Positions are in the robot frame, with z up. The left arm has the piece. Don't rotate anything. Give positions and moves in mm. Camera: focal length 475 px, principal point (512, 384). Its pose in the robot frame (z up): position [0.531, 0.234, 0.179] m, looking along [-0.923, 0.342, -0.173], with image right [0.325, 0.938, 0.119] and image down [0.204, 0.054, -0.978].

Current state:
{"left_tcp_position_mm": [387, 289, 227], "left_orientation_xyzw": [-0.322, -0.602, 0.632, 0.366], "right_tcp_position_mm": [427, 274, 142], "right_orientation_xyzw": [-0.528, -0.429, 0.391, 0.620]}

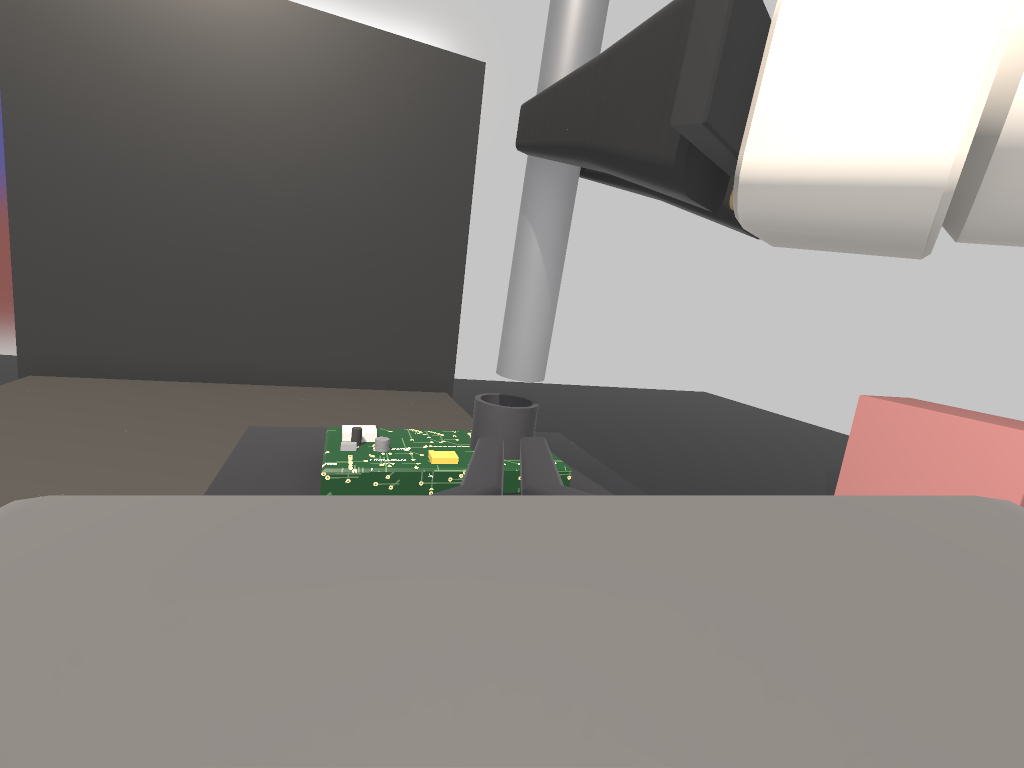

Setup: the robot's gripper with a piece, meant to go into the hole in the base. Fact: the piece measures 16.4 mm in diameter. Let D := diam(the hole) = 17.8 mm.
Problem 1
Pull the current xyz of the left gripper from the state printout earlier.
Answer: [387, 289, 227]
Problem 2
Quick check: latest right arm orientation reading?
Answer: [-0.528, -0.429, 0.391, 0.620]
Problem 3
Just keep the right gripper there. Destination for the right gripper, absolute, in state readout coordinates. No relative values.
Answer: [427, 274, 142]
